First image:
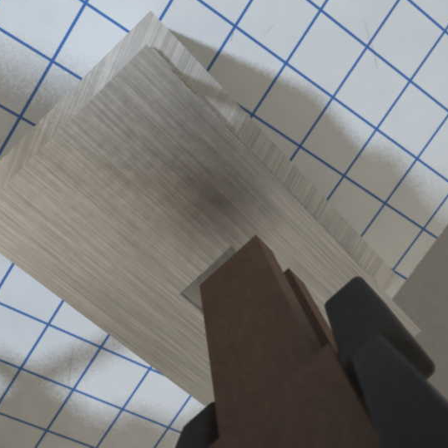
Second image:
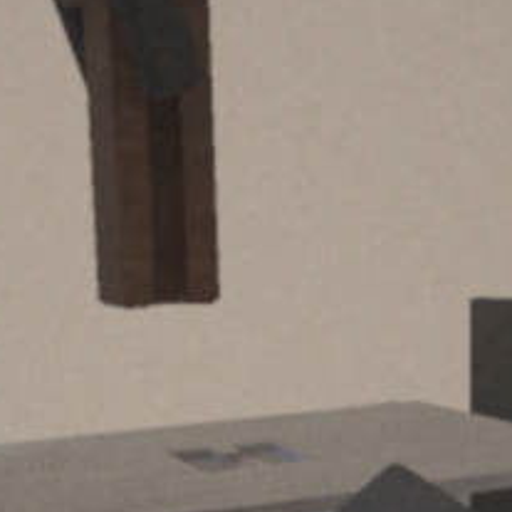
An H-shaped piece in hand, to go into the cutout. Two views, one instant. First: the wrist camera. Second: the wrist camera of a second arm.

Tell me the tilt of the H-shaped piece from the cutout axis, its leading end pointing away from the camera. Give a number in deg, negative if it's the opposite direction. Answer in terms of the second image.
0
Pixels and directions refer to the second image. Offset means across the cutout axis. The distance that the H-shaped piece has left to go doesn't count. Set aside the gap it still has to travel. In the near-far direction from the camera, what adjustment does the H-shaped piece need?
Move it nearer the camera.
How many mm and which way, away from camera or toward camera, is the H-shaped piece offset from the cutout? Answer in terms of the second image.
10 mm away from the camera.
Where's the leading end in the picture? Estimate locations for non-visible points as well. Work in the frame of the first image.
(252, 282)
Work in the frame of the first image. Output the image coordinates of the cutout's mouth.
(229, 293)
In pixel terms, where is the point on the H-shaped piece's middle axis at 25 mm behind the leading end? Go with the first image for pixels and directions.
(268, 327)
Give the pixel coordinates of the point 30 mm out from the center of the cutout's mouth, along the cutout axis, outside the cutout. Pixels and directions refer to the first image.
(241, 338)
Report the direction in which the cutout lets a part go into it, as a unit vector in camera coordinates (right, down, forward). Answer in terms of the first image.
[-0.19, -0.29, 0.94]
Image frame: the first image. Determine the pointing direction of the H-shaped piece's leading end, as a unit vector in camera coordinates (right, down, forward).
[-0.19, -0.29, 0.94]
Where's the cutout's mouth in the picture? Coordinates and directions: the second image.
(240, 454)
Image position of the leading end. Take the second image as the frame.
(157, 304)
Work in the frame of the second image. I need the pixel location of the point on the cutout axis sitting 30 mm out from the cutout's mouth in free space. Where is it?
(235, 311)
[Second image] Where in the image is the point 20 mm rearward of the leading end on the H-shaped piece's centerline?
(153, 210)
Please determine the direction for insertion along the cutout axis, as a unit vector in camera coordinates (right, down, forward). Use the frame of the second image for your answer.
[0.04, 0.99, 0.14]
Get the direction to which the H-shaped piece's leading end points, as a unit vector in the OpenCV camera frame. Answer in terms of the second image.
[0.04, 0.99, 0.14]
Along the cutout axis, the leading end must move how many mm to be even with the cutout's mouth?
31 mm
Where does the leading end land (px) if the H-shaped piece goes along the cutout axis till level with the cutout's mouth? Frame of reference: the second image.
(163, 447)
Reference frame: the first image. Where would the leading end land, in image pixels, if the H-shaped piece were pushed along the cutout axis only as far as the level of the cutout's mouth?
(237, 242)
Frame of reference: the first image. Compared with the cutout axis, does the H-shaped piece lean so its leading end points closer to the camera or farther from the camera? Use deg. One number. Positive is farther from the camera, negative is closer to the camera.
0
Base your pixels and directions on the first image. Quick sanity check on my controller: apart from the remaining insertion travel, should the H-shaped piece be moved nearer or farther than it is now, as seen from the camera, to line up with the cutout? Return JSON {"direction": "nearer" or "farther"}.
{"direction": "farther"}
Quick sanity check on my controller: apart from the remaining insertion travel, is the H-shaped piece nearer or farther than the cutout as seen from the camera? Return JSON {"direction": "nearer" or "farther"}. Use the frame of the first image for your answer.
{"direction": "nearer"}
